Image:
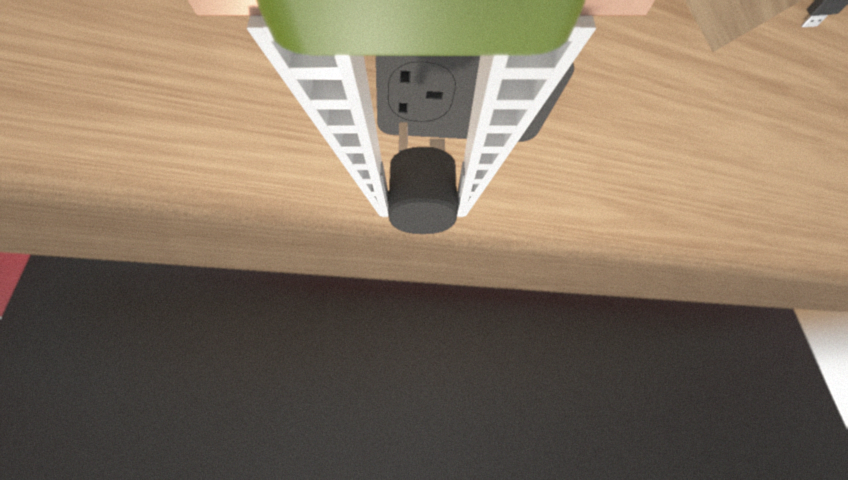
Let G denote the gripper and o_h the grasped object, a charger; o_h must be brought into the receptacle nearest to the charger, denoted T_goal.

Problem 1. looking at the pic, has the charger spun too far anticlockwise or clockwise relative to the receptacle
anticlockwise
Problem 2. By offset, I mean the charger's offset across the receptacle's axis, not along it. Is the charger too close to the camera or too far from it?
Too far
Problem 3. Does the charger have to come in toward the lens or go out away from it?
in
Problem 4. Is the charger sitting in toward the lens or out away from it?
out
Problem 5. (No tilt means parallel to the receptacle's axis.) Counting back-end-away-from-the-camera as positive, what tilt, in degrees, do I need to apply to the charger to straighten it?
-2 degrees
